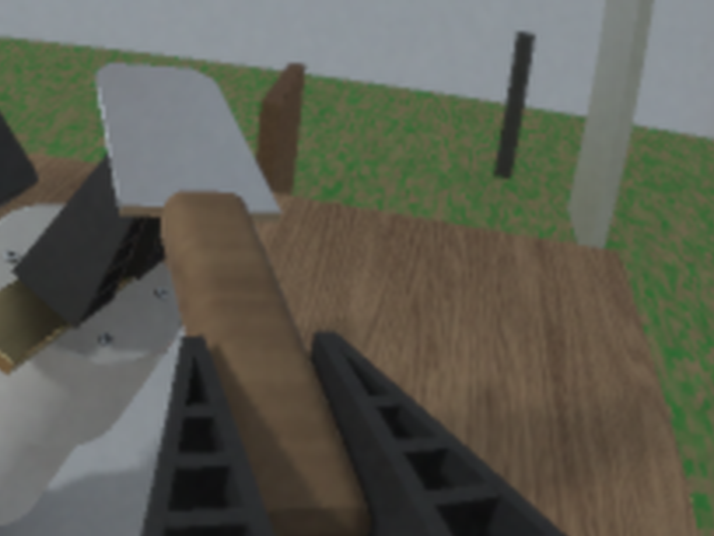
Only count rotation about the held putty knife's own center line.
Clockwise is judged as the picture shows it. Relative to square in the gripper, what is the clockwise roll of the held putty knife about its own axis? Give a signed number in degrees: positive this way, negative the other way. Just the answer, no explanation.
4
